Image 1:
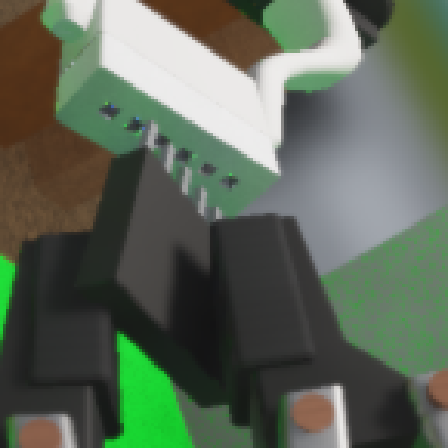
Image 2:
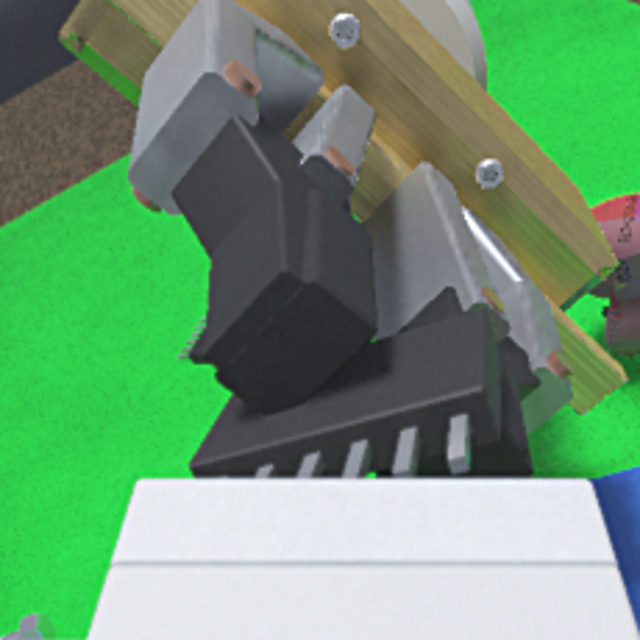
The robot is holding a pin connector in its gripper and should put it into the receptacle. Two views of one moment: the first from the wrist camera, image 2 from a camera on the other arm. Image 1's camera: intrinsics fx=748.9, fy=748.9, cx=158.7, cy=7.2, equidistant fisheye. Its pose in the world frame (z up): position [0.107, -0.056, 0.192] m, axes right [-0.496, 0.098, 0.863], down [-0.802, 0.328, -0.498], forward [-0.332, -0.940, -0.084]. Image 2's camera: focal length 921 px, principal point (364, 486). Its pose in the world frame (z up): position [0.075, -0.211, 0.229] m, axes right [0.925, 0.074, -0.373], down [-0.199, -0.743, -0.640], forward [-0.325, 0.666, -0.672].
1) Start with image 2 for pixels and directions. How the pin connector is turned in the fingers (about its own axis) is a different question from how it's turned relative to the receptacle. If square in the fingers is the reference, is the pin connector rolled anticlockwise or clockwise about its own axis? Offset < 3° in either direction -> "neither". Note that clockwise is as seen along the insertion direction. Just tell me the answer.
anticlockwise

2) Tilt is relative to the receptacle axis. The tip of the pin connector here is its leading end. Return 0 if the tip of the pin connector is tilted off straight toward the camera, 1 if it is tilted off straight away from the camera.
0

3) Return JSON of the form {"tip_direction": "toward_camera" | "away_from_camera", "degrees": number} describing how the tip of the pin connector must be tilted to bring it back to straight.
{"tip_direction": "away_from_camera", "degrees": 9}

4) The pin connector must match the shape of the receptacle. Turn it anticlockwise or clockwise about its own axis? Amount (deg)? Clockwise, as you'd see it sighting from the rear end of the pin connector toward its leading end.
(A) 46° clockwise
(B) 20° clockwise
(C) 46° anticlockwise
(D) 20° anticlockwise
D

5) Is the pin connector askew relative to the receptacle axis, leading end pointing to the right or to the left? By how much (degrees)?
left, 7°

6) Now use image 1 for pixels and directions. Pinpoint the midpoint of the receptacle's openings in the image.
(172, 149)

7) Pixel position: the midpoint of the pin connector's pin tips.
(192, 180)

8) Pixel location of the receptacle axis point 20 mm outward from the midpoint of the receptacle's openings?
(181, 239)

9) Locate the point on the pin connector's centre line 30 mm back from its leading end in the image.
(165, 337)

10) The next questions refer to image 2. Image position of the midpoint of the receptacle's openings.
(364, 537)

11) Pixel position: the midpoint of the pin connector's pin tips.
(324, 498)

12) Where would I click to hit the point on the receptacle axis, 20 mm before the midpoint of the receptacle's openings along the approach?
(364, 410)

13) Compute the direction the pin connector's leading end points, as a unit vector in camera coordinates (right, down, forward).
[-0.12, 0.48, -0.87]

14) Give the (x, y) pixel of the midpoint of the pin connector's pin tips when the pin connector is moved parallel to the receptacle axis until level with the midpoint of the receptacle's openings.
(322, 536)

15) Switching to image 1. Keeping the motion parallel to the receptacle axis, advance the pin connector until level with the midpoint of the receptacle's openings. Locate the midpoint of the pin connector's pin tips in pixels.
(189, 158)

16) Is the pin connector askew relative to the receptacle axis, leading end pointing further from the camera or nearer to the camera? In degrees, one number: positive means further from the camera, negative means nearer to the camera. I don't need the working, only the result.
-1

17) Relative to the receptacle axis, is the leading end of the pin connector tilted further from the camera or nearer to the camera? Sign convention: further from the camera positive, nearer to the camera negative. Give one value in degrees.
-1
